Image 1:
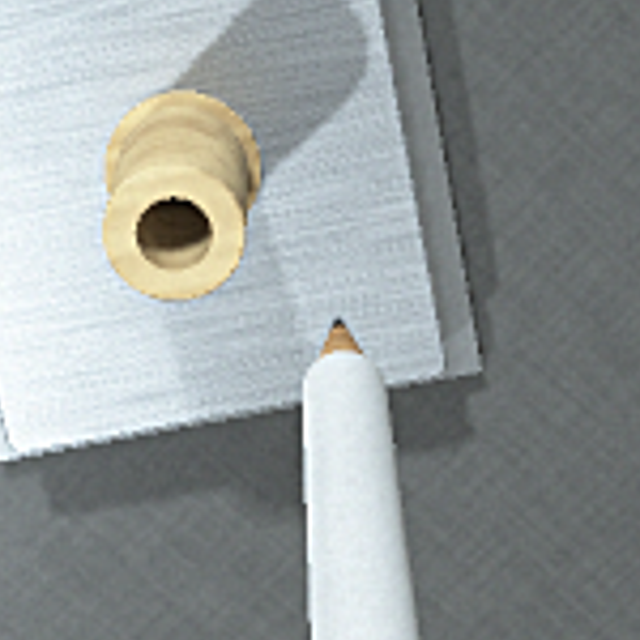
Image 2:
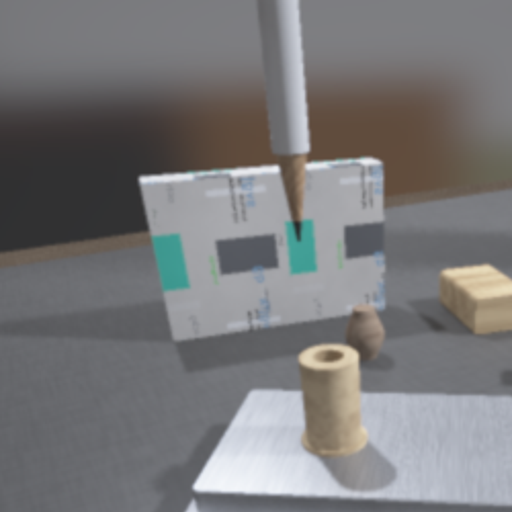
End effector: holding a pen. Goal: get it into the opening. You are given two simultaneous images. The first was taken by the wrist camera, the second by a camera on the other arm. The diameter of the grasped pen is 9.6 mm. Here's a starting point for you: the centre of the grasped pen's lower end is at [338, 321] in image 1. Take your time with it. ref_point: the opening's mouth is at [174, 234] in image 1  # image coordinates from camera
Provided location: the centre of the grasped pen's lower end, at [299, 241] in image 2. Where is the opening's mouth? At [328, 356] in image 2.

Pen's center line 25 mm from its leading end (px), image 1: [344, 397]
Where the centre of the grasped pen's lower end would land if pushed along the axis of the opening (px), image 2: [312, 385]
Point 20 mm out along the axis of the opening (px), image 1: [167, 279]
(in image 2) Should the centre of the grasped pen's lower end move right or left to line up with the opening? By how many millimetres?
6.1 mm right
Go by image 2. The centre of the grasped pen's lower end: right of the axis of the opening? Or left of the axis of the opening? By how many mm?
6.1 mm left
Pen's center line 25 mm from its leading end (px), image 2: [290, 143]
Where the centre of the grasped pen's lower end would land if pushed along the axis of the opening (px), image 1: [329, 213]
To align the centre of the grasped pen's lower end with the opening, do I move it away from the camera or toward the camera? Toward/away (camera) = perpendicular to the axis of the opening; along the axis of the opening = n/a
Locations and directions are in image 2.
Away
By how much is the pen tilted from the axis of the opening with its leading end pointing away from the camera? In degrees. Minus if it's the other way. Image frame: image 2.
0
